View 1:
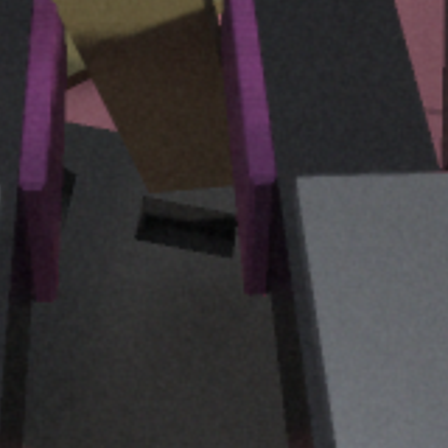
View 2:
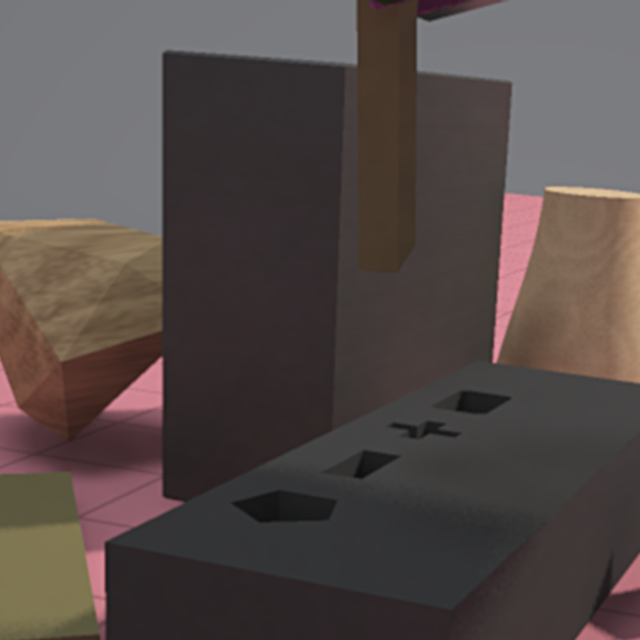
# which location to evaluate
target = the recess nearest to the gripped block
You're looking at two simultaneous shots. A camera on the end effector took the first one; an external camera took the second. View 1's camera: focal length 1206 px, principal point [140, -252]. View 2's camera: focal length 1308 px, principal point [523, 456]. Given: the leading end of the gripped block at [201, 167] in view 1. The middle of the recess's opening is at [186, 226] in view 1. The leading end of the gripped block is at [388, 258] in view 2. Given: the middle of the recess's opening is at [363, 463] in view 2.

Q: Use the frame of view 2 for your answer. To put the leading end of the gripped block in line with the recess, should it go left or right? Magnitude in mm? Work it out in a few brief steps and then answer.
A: Leading end at [388, 258], recess at [363, 463]
Gap along the axis ≈ 31.8 mm
Pushed straight in, it lands at [378, 463]
Its miss has a component of 15.6 px right
Scale that way ≈ 6.48 px/mm
Offset = 15.6 / 6.48 = 2.4 mm
Answer: left, 2.4 mm

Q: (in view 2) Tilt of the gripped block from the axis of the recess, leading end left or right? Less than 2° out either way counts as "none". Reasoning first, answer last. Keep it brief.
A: Leading end at [388, 258]
30 mm back along its center line: [388, 49]
If it were straight, that would be at [397, 47]
The difference has a component of 9.8 px left
At about 7.12 px/mm, that's 9.8 / 7.12 = 1.4 mm
Its back end leans asin(1.4 / 30) = 3° that way, so its leading end points right
Answer: right

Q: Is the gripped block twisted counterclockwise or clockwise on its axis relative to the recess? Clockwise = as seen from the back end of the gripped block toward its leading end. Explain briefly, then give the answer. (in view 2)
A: Across its leading end, its midline runs from [369, 256] to [407, 259]
Matched to the recess, that would run from [370, 255] to [405, 260]
So it's rolled about 13° counterclockwise
Answer: counterclockwise

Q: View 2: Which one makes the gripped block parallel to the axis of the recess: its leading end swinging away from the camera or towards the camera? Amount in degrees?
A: towards, 9°
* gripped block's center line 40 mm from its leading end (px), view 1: [149, 32]
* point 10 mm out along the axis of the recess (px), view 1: [188, 205]
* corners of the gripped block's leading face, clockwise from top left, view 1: [148, 150], [253, 141], [257, 184], [149, 193]
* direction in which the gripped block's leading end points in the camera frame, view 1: [0.18, 0.62, 0.76]
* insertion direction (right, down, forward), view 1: [0.01, 0.63, 0.78]
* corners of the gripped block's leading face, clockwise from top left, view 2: [378, 244], [415, 246], [398, 273], [359, 270]
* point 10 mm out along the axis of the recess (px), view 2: [365, 401]
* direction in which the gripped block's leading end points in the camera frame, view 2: [-0.04, 0.91, 0.42]
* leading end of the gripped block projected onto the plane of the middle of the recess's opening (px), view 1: [196, 241]
